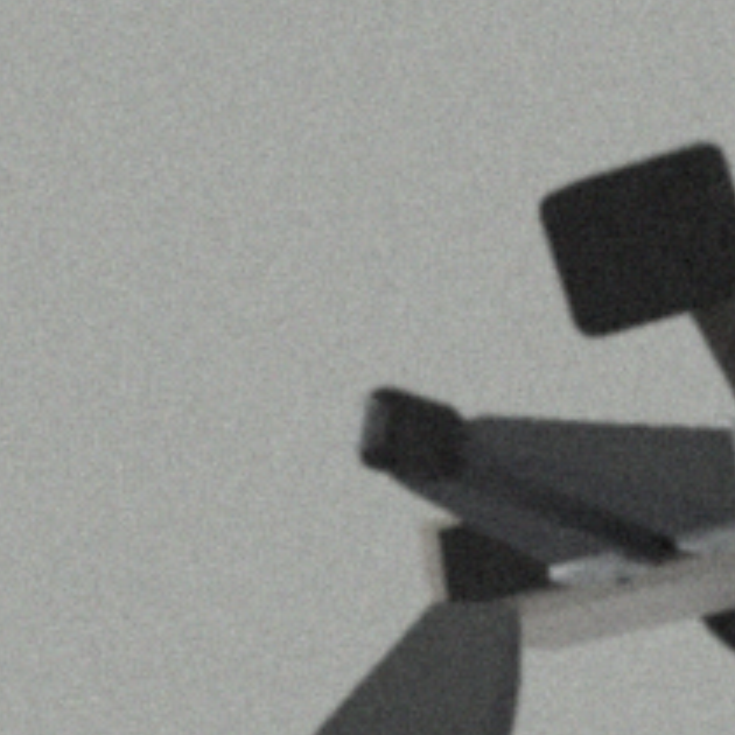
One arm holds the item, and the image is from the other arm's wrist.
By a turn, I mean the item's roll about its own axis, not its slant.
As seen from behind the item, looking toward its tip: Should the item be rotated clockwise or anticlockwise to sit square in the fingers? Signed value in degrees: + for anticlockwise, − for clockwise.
-19
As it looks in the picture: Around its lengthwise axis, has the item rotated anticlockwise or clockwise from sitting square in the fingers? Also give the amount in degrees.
clockwise, 19 degrees
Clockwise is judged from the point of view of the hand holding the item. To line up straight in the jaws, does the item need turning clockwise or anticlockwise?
clockwise
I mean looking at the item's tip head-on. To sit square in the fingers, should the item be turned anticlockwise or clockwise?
anticlockwise
